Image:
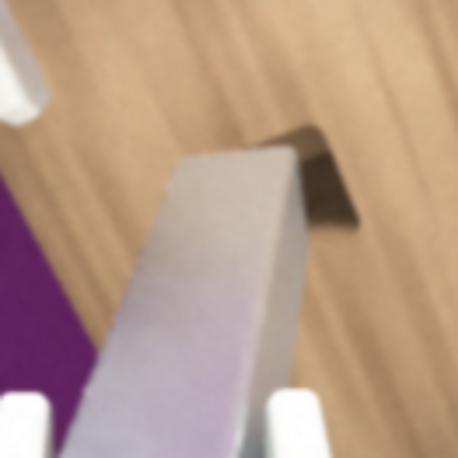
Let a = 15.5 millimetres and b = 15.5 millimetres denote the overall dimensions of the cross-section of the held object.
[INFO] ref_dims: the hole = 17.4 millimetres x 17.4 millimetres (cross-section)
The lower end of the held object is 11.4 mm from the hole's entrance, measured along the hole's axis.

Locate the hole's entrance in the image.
x=282, y=199
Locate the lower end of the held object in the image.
x=242, y=207
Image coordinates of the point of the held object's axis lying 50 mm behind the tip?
x=186, y=423
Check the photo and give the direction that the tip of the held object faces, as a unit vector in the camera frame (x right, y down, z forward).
[0.14, -0.52, 0.84]
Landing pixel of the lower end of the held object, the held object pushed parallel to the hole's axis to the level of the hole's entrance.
x=246, y=174
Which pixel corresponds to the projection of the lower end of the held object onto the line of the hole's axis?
x=280, y=233
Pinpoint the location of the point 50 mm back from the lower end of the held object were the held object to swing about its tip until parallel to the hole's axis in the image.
x=217, y=417
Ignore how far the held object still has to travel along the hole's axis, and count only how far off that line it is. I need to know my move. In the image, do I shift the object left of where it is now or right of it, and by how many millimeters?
Right of it, 5 mm
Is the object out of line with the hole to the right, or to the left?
left
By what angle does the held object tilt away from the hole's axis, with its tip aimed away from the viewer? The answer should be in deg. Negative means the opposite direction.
-1
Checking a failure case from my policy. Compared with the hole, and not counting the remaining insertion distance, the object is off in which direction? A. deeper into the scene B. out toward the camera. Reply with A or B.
B
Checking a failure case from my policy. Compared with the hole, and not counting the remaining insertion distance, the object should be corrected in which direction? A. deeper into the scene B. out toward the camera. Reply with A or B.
A
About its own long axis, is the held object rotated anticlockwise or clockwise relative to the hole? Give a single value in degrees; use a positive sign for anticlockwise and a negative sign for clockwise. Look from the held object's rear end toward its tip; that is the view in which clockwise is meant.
-15
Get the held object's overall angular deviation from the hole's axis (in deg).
4°
